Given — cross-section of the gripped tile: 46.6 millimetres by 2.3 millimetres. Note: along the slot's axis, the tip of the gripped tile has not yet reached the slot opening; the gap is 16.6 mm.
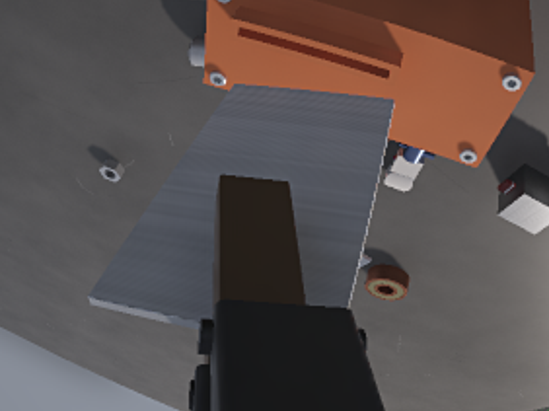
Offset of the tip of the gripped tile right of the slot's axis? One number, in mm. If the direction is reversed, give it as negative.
4
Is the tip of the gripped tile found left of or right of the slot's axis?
Right
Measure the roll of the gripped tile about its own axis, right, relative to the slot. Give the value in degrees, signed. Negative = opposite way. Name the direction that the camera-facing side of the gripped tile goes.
-14
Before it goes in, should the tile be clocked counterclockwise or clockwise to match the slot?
clockwise
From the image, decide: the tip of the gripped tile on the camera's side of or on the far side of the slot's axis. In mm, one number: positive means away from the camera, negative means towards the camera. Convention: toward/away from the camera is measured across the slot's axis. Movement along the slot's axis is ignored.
0
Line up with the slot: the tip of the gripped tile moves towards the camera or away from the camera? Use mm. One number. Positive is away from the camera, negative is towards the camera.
0
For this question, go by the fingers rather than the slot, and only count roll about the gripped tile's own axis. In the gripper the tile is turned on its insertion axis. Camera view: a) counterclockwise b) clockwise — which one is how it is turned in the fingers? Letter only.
a
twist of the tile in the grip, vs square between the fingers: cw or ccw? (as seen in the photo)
ccw
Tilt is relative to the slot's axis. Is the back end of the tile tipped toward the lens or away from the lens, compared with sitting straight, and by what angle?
Toward the lens, 15°
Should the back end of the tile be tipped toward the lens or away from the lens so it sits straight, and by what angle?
Away from the lens, 15°
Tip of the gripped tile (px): (312, 93)
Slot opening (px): (313, 51)
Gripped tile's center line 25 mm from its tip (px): (291, 139)
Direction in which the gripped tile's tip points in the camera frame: [0.31, -0.61, 0.73]
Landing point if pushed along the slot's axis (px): (325, 57)
